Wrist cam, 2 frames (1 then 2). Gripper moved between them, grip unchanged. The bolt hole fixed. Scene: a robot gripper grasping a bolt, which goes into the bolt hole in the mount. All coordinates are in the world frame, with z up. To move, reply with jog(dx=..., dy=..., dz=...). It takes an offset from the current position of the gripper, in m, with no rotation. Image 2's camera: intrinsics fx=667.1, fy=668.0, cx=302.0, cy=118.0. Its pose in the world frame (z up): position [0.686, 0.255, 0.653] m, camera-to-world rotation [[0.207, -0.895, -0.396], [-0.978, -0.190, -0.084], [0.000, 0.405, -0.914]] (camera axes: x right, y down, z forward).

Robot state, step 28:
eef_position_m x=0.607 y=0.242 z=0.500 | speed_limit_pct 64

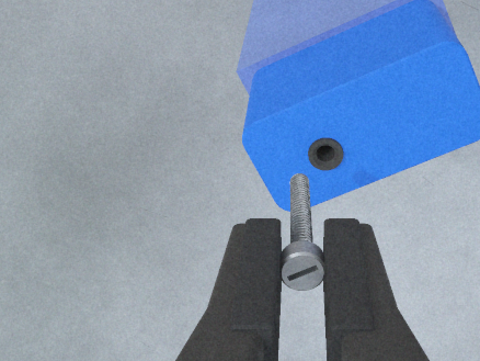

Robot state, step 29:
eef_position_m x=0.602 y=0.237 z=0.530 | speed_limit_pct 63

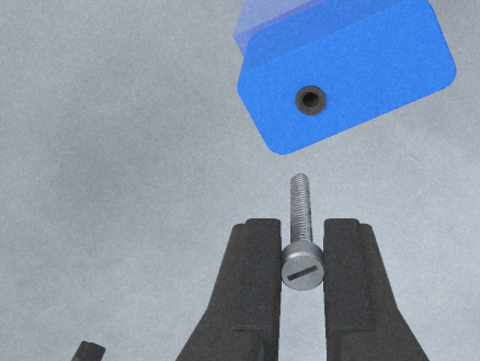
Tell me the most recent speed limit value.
63%
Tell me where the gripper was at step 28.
x=0.607 y=0.242 z=0.500
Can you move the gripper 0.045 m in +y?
jog(dx=0.000, dy=0.045, dz=0.000)
